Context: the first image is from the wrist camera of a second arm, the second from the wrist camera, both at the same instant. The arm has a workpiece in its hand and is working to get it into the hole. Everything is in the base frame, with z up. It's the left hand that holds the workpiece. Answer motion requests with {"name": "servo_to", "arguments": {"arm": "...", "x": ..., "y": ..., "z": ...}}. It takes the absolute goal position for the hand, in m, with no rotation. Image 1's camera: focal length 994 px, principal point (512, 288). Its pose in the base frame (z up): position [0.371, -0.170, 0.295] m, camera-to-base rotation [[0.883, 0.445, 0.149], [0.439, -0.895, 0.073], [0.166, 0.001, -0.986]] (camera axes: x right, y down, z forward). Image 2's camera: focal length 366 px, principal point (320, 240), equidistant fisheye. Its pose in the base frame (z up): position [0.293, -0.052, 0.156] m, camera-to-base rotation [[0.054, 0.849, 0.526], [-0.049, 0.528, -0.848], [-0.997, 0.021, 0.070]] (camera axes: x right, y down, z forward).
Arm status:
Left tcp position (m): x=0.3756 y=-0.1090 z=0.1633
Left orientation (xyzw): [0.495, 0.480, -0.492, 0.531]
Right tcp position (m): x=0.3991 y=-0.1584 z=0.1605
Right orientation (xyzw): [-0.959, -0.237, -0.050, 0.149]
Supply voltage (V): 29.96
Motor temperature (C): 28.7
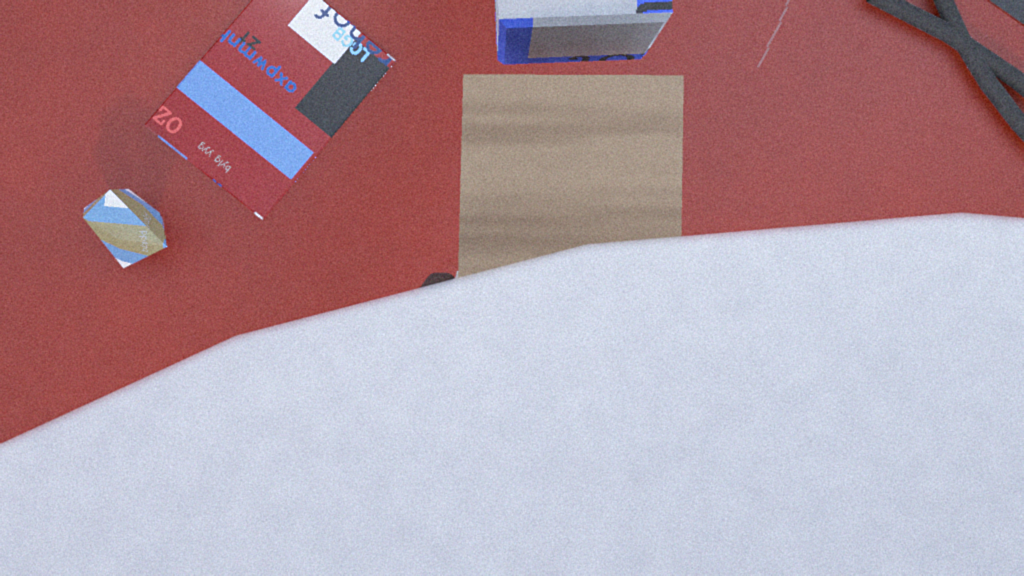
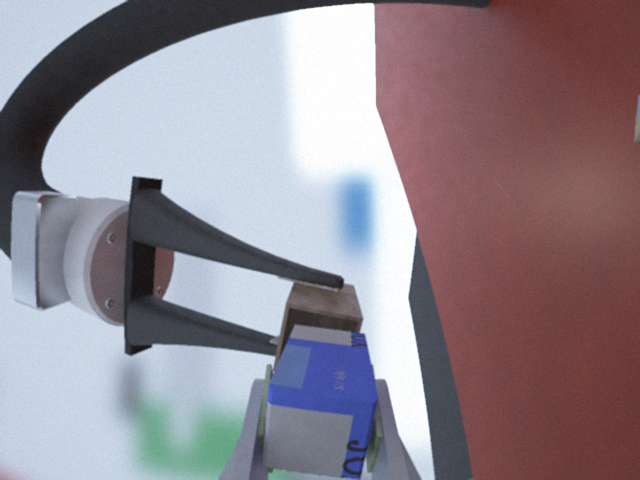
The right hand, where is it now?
x=0.3991 y=-0.1584 z=0.1605
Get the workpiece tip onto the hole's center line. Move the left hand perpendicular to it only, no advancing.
{"name": "servo_to", "arguments": {"arm": "left", "x": 0.3744, "y": -0.1094, "z": 0.1664}}
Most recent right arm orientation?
[-0.959, -0.237, -0.050, 0.149]
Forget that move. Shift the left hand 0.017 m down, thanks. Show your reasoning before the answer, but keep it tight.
Now at x=0.3756 y=-0.1090 z=0.1633
Move by x=0.0000 y=0.0000 z=-0.0170
x: 0.3756 + 0.0000 = 0.3756
y: -0.1090 + 0.0000 = -0.1090
z: 0.1633 - 0.0170 = 0.1463
=> {"name": "servo_to", "arguments": {"arm": "left", "x": 0.3756, "y": -0.1090, "z": 0.1463}}
